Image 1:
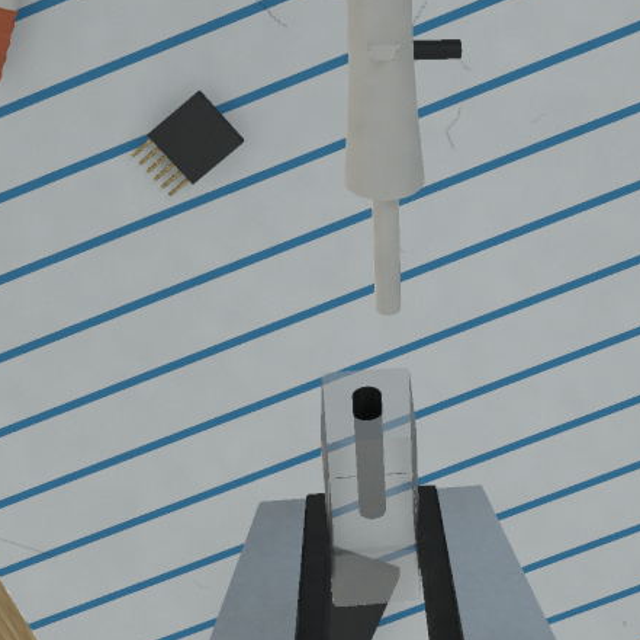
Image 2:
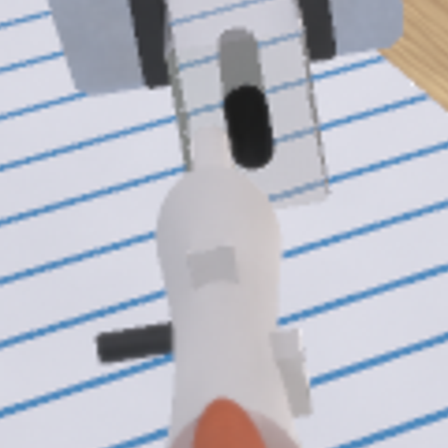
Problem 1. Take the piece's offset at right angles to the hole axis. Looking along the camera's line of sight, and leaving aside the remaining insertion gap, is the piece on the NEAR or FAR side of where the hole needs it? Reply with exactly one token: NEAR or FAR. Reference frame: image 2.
NEAR
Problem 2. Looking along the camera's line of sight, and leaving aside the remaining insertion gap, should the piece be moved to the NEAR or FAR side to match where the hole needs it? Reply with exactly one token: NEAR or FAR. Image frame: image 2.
FAR
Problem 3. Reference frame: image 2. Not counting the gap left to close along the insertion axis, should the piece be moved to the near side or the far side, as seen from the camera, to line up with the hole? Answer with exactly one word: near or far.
far
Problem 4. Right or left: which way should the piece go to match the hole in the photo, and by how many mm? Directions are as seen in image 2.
Right, 2.8 mm
